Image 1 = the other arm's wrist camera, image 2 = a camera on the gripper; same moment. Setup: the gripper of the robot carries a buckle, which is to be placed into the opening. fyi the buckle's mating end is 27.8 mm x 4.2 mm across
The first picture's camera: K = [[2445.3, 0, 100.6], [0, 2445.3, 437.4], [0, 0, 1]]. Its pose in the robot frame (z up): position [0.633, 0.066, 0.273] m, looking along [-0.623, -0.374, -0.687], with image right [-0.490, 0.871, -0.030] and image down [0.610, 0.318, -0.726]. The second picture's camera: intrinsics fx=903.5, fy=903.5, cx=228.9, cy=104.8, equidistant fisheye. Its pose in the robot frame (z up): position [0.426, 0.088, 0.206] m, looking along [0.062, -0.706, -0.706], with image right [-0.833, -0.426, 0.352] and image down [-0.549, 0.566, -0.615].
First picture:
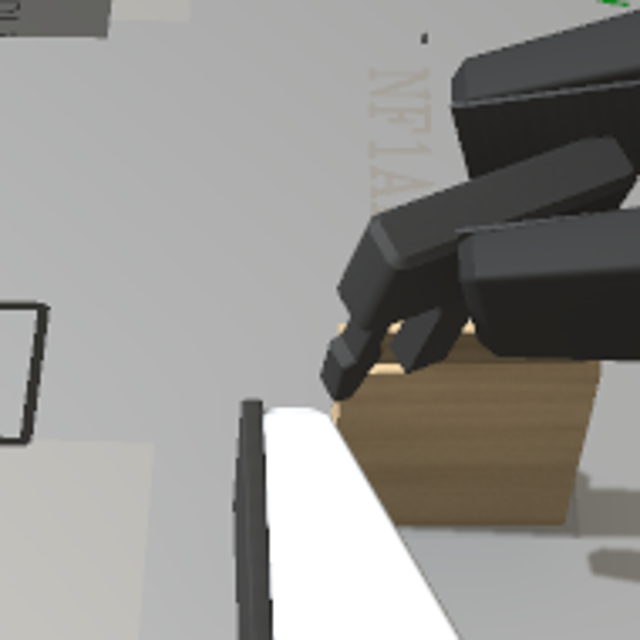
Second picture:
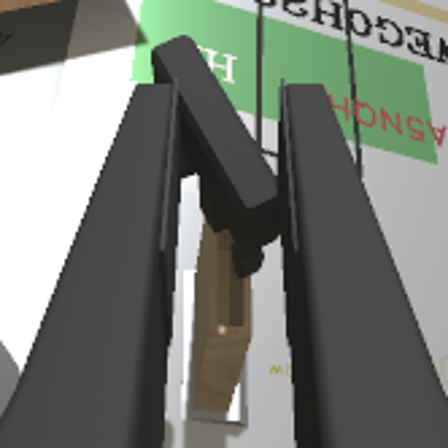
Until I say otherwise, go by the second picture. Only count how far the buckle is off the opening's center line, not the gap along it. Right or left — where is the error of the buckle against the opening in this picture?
Left

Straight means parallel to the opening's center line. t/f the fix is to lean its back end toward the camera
false

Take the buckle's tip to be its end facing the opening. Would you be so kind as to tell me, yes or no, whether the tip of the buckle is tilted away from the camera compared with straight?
Yes

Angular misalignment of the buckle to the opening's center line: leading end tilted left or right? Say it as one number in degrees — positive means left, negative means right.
-5

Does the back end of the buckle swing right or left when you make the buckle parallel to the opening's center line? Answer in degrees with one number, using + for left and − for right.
-5

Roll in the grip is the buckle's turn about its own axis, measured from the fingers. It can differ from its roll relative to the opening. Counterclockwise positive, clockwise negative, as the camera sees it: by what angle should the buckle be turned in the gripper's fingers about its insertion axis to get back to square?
-28°

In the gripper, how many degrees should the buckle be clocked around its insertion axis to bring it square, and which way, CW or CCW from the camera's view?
28° CW

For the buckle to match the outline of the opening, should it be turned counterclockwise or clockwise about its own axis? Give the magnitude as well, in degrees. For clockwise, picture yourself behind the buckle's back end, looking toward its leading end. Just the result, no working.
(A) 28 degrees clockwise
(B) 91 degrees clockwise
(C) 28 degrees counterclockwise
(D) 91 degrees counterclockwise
A

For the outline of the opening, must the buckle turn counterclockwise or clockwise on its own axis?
Clockwise

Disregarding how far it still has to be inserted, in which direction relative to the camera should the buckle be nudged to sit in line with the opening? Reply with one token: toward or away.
toward

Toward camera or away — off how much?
6.2 mm away from the camera.
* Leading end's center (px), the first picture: (416, 354)
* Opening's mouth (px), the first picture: (469, 347)
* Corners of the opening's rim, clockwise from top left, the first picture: (350, 331), (586, 330), (589, 363), (352, 363)
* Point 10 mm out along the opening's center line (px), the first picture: (477, 298)
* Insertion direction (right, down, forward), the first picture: [0.04, 0.54, 0.84]
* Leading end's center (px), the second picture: (217, 217)
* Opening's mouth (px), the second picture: (230, 255)
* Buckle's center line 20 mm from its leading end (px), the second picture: (216, 169)
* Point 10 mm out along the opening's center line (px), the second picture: (236, 225)
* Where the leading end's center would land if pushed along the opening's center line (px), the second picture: (216, 223)
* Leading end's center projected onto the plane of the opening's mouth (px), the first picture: (414, 363)
